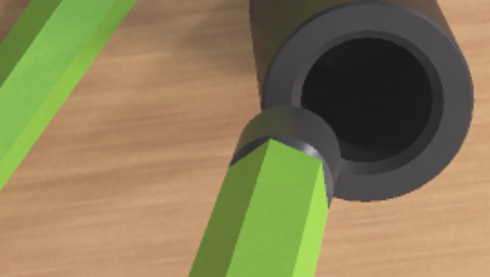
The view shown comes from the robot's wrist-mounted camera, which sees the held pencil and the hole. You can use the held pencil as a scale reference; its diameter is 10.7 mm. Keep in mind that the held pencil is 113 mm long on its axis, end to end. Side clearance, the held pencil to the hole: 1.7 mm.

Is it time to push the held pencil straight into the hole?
No. Swing the held pencil's back end 9 degrees right, pivoting on its leading end. Move the held pencil 9.1 mm right. Then slide it straight in.
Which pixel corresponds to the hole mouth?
(367, 103)
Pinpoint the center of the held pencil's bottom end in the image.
(289, 151)
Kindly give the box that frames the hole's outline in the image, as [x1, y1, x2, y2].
[301, 40, 433, 165]
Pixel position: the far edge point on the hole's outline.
(380, 164)
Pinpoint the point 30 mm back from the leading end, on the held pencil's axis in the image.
(256, 261)
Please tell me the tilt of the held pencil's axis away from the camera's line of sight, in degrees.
20 degrees
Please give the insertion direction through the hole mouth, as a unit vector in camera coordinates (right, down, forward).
[0.08, -0.27, 0.96]
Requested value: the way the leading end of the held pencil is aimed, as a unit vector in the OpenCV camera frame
[0.22, -0.29, 0.93]
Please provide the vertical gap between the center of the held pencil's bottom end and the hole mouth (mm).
7.7 mm
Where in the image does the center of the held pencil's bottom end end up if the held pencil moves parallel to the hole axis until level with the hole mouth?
(285, 129)
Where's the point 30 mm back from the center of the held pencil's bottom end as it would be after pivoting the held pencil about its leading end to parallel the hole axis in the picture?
(305, 254)
